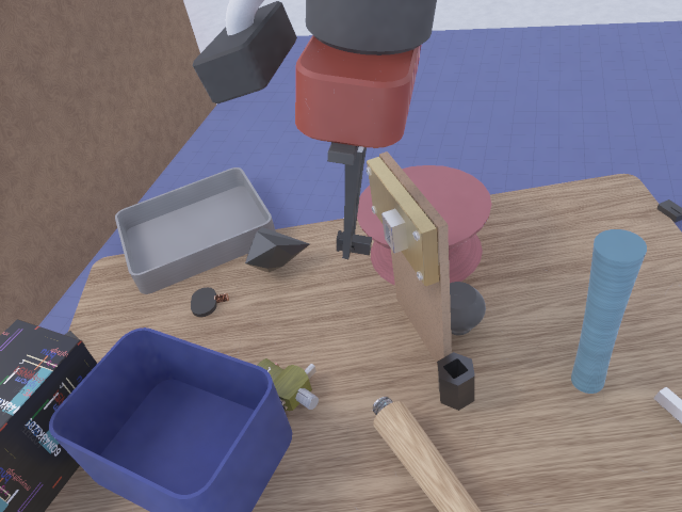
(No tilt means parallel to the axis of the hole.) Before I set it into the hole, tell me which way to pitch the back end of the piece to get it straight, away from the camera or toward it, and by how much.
Toward the camera by 16°
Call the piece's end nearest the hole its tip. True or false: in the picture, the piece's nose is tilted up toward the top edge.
False
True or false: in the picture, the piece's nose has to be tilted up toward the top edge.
True
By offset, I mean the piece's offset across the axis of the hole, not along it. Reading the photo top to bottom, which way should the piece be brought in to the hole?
Toward the top
